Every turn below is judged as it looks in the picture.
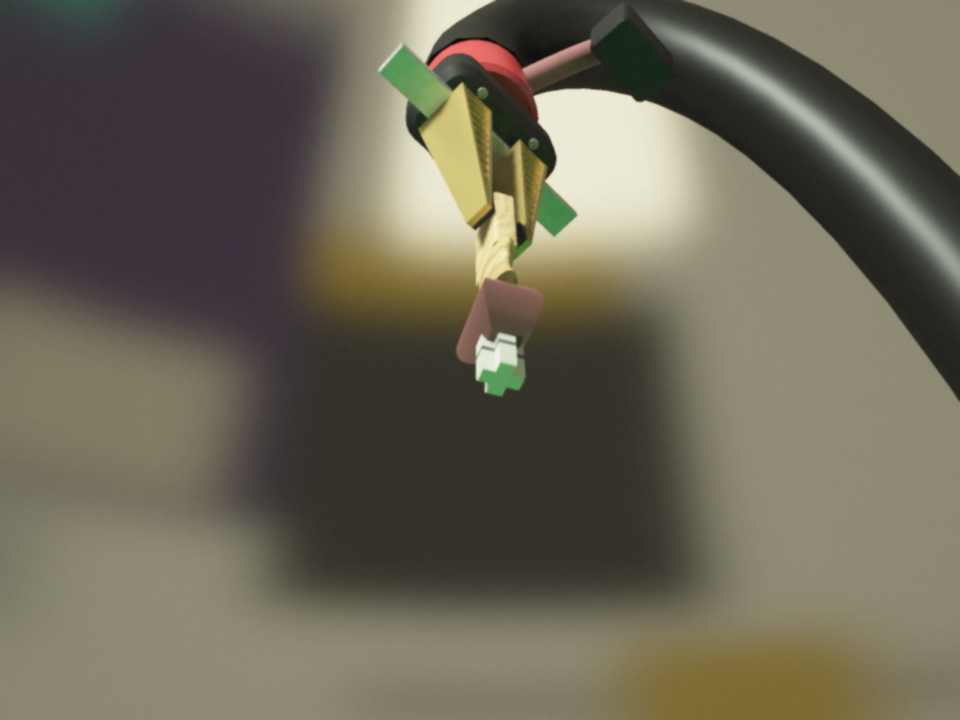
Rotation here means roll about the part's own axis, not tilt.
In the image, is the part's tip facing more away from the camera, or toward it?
toward
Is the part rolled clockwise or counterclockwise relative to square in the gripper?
counterclockwise
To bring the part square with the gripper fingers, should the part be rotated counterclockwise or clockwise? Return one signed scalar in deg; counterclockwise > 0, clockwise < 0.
-27
